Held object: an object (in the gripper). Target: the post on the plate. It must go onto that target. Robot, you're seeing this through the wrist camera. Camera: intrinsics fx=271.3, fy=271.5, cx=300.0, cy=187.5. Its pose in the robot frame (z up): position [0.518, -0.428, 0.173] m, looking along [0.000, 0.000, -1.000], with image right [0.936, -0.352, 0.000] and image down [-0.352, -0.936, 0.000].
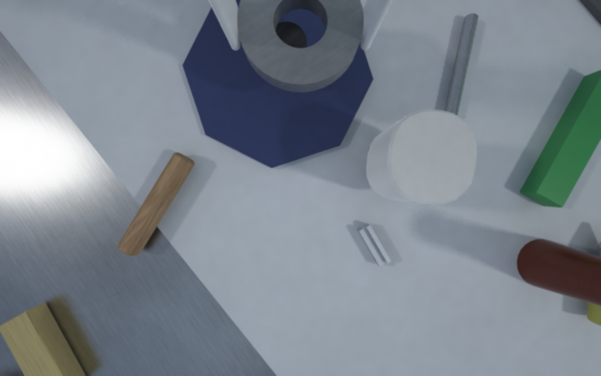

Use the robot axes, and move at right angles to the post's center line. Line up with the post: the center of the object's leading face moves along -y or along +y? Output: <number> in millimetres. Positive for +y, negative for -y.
0
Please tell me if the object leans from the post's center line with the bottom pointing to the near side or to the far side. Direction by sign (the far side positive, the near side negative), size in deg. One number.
0
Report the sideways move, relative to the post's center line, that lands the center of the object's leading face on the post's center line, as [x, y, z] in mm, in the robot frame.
[-7.2, 0.0, 0.0]
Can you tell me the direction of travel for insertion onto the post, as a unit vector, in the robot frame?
[0.00, 0.00, -1.00]
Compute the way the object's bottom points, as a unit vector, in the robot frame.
[0.00, 0.00, -1.00]
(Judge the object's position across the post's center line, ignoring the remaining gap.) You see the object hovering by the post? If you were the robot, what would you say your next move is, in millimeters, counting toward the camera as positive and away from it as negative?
+2 mm
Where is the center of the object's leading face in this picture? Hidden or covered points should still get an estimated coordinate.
(300, 34)
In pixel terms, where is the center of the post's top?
(286, 41)
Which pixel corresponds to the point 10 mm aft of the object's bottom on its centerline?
(300, 21)
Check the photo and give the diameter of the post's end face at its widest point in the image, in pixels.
40 px
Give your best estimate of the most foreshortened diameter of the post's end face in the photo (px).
39 px
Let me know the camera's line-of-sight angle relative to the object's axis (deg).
30°
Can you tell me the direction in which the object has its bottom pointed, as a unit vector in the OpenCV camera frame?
[0.00, 0.00, 1.00]
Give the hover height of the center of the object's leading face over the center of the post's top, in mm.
2 mm
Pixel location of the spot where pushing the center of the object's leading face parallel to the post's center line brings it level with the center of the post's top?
(300, 36)
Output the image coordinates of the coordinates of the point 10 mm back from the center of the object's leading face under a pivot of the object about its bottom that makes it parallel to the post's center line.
(300, 21)
